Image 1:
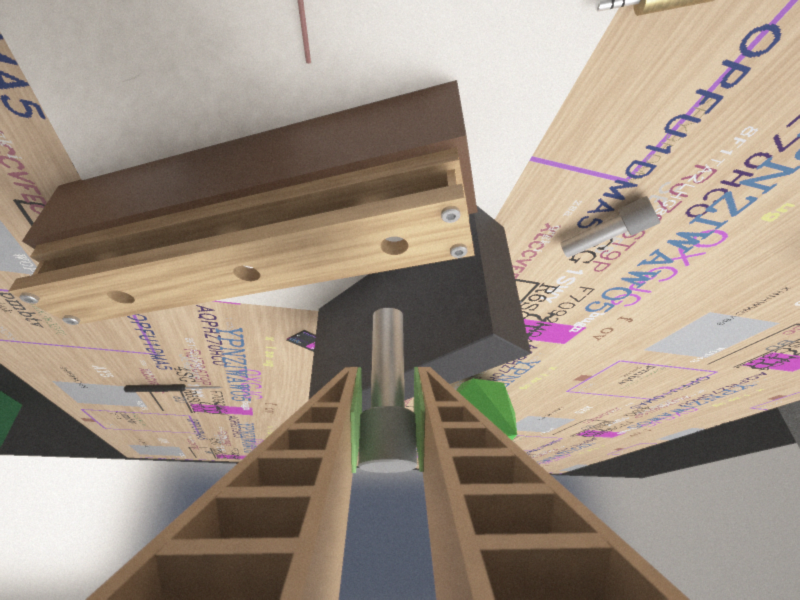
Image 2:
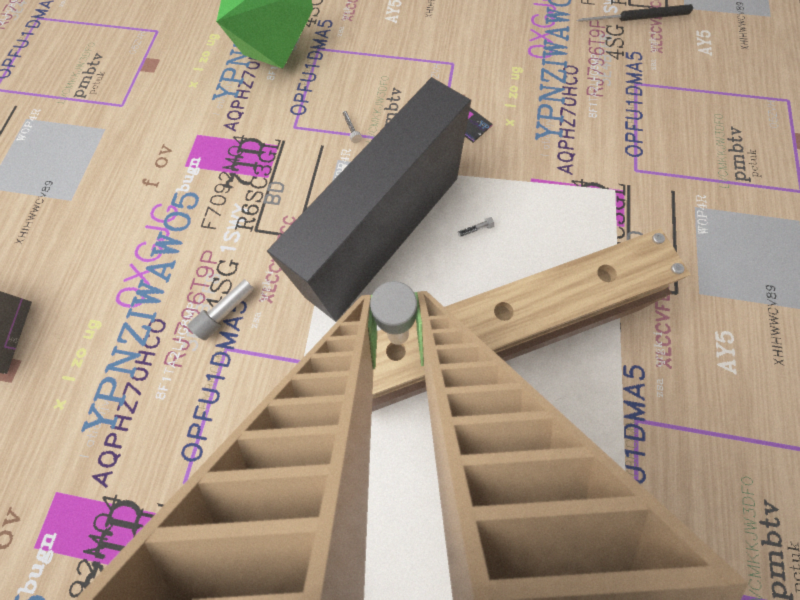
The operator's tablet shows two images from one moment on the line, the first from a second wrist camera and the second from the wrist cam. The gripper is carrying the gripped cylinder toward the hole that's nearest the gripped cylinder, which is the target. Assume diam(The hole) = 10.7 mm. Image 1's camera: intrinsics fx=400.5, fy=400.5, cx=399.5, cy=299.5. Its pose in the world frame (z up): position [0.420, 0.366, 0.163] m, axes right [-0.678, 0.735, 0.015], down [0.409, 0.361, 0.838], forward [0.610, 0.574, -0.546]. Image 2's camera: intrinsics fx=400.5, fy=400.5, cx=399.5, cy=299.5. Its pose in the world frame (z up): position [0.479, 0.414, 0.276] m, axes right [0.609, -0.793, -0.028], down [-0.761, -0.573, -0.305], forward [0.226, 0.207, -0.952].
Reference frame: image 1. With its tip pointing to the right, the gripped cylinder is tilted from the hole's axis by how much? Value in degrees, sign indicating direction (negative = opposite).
0.0

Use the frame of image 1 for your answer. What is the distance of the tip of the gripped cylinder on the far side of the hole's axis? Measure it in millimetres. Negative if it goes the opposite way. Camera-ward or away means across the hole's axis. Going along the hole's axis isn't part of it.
2.5

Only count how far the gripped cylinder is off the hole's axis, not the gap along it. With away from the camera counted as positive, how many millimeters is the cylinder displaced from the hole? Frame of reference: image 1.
2.5 mm

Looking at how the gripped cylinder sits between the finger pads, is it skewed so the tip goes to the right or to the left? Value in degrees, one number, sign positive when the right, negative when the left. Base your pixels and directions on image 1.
0.0

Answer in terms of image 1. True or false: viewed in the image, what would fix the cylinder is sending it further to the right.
True
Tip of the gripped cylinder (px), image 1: x=388, y=315
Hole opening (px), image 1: x=394, y=246
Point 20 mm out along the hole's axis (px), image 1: x=394, y=289
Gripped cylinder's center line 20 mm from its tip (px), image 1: x=387, y=369
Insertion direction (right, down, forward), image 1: [-0.01, -0.84, 0.55]
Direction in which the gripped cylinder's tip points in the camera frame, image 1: [-0.01, -0.84, 0.55]
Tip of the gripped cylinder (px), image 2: x=398, y=333
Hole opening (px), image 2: x=395, y=351
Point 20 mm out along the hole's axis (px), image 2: x=394, y=343
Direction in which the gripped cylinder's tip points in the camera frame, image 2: [0.03, 0.31, 0.95]
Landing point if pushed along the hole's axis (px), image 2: x=399, y=346
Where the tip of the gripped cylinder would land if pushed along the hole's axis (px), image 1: x=388, y=250

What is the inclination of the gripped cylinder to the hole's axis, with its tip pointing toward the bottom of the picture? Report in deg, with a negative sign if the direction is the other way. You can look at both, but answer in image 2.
0.0
